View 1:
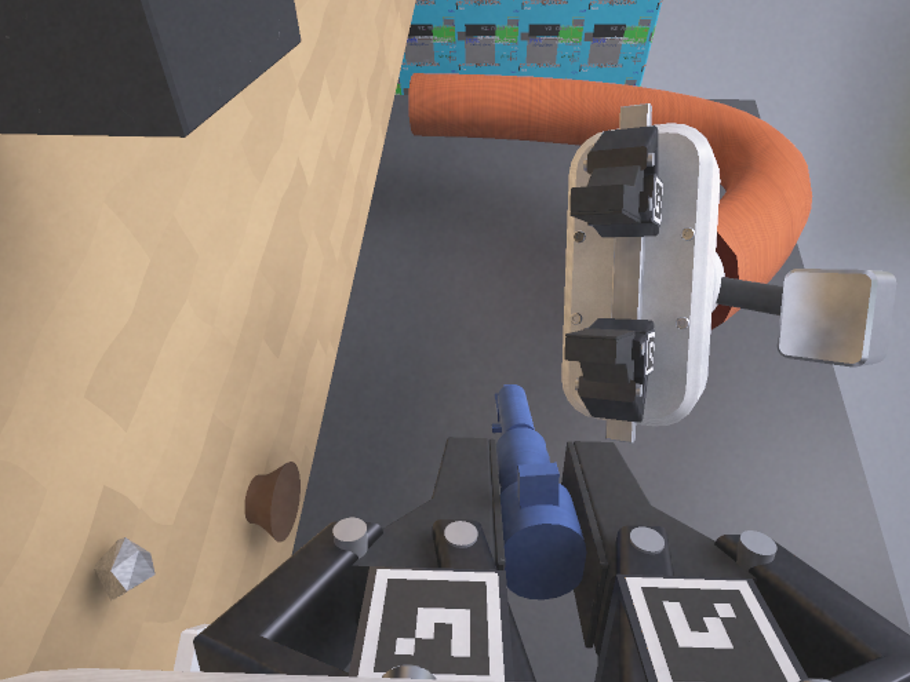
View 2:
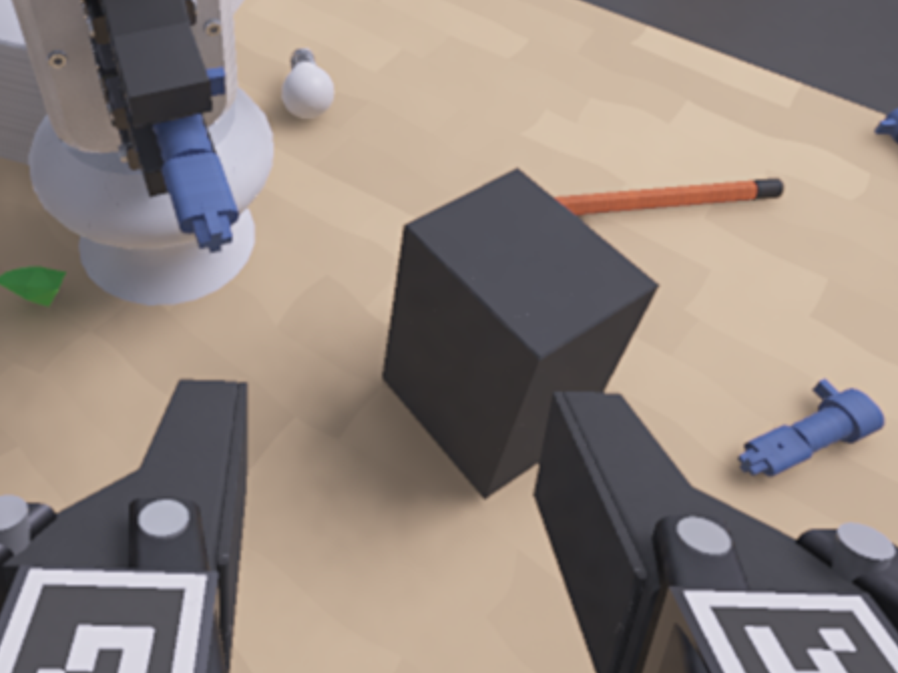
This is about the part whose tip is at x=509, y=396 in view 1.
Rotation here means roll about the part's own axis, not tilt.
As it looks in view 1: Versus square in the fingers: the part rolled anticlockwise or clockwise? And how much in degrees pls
5° anticlockwise

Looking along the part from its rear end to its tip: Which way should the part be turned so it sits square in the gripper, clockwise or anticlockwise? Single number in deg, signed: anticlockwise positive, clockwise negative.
-5
